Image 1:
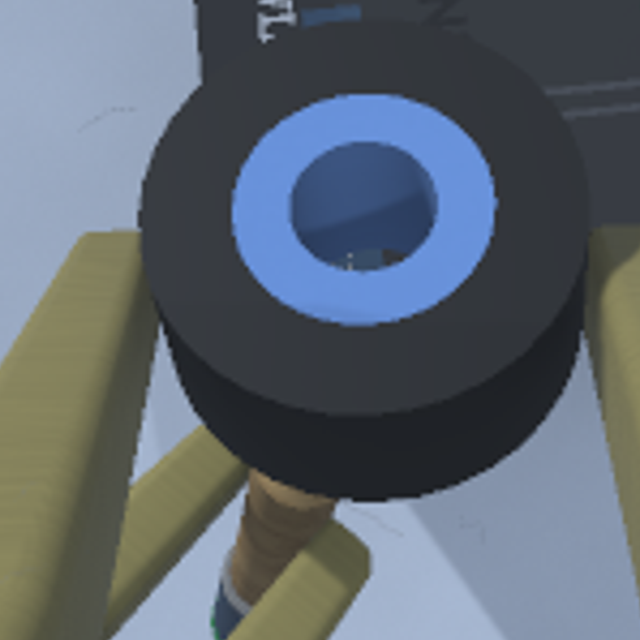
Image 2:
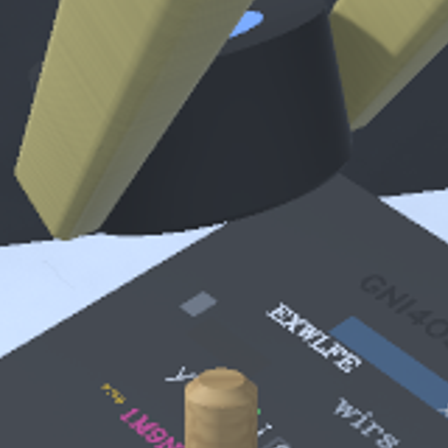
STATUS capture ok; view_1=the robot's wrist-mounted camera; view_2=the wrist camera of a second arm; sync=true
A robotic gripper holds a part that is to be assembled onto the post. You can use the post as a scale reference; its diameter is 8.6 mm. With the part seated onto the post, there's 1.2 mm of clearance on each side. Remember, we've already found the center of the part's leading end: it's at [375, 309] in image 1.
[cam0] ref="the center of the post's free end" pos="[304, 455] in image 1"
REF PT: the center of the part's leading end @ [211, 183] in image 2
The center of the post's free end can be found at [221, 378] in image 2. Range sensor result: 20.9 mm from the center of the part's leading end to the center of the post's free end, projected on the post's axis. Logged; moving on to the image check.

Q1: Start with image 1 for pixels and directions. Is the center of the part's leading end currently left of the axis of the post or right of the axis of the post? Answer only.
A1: right
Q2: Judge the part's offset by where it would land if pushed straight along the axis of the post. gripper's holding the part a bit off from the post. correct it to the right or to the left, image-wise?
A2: to the left
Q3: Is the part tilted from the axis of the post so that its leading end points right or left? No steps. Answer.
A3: right
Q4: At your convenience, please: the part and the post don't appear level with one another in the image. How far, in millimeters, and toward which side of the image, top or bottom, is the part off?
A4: Toward the top, 7 mm
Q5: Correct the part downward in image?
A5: Yes
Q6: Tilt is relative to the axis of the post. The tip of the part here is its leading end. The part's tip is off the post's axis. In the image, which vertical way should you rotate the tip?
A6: Up
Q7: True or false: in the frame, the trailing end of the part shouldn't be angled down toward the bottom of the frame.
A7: False
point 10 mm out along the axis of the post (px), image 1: [312, 428]
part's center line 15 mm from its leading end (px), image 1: [365, 218]
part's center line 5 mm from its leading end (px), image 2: [201, 141]
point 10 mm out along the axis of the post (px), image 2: [221, 299]
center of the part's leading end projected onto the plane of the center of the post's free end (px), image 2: [211, 348]
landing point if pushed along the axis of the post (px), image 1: [352, 377]
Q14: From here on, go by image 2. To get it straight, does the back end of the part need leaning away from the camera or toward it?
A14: Toward the camera
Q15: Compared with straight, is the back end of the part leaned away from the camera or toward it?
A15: Away from the camera
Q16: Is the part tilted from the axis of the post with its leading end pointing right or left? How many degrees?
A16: right, 13 deg
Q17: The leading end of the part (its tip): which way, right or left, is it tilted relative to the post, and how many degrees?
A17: Right, 13°
